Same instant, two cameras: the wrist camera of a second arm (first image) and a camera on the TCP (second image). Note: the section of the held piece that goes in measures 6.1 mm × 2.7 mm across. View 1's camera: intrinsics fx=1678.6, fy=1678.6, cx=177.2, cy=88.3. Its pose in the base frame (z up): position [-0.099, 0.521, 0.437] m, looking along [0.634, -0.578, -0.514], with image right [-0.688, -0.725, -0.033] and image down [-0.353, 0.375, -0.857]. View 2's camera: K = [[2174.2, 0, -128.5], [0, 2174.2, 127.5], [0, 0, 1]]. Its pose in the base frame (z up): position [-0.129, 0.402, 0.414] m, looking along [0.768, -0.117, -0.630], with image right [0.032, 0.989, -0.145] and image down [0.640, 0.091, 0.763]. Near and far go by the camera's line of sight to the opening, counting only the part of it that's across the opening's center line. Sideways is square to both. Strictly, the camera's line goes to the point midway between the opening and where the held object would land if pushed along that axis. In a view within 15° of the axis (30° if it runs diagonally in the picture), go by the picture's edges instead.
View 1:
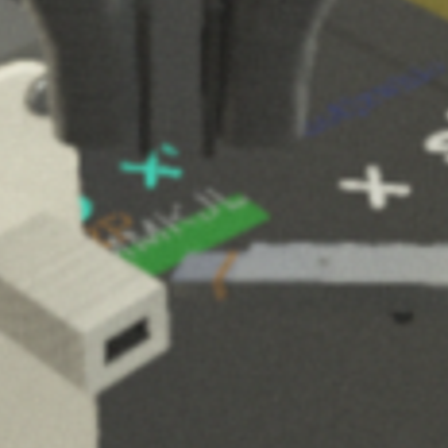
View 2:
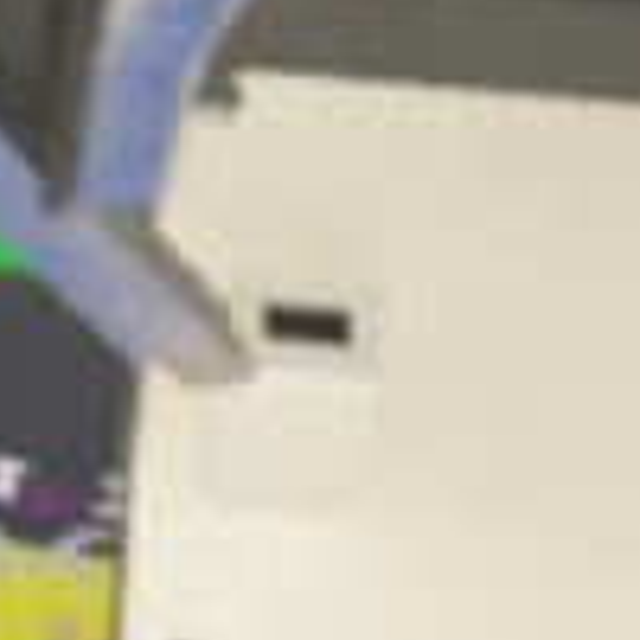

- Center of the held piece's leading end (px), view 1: (181, 274)
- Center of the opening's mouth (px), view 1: (127, 340)
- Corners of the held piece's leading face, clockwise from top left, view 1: (187, 251), (192, 270), (174, 298), (170, 279)
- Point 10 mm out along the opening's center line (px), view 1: (183, 378)
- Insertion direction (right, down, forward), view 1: [-0.69, -0.35, 0.63]
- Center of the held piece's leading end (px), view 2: (221, 372)
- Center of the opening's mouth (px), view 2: (306, 324)
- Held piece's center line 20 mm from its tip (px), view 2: (124, 277)
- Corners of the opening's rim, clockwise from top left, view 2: (265, 303), (348, 311), (348, 346), (264, 337)
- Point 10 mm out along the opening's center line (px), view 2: (321, 254)
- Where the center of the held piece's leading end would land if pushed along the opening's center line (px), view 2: (218, 389)
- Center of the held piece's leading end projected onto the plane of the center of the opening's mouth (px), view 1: (167, 266)
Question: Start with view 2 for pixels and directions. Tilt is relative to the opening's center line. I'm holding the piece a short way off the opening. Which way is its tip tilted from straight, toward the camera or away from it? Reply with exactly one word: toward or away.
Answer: away
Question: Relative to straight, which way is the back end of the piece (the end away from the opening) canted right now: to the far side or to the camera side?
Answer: Camera side
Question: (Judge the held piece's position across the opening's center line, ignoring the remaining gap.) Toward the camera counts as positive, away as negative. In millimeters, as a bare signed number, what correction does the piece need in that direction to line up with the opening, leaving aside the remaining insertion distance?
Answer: -8
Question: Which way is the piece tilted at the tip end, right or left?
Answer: Right
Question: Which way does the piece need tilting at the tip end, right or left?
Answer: Left
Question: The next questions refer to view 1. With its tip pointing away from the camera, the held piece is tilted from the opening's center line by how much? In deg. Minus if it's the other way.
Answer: -8
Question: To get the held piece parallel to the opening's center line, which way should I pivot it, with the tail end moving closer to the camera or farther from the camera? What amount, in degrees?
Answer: 8° closer
